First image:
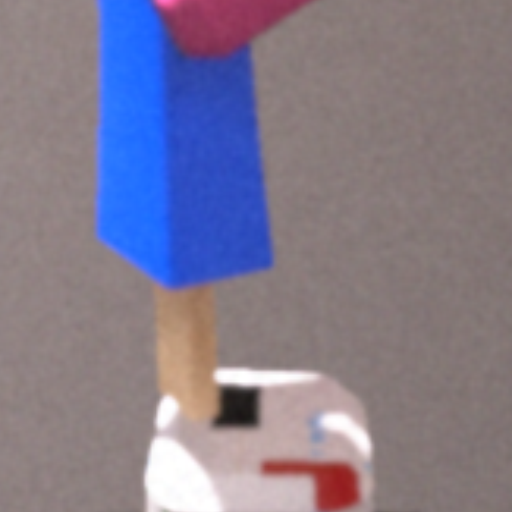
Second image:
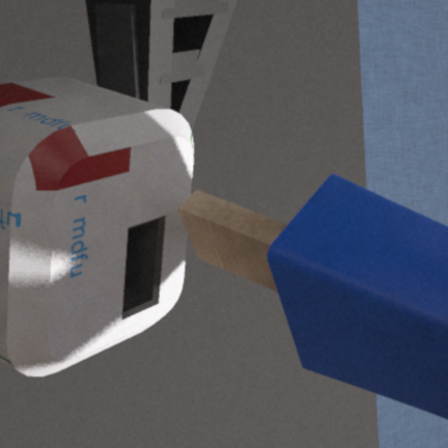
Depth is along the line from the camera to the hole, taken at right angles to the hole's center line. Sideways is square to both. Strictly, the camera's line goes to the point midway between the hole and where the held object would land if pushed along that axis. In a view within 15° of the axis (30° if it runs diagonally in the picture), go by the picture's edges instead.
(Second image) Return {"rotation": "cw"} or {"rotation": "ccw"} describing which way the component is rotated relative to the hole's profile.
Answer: {"rotation": "ccw"}
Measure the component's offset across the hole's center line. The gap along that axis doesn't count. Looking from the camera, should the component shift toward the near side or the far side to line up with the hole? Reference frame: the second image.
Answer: Near side
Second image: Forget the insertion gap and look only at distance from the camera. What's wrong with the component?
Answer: Too far from the camera.
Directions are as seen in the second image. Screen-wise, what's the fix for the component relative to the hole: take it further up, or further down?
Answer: Take it further down on the screen.
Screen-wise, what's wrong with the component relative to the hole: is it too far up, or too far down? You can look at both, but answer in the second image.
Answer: It's too far up on the screen.
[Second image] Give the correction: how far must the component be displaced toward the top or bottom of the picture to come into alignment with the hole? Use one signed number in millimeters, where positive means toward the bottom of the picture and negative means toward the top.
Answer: +5.8 mm
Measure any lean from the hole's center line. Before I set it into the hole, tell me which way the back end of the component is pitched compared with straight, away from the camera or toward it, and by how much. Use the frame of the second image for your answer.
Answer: Away from the camera by 3°
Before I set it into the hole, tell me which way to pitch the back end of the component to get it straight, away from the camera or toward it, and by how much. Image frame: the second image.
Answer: Toward the camera by 3°
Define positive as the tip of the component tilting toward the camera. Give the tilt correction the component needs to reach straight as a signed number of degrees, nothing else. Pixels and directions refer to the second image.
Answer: -3
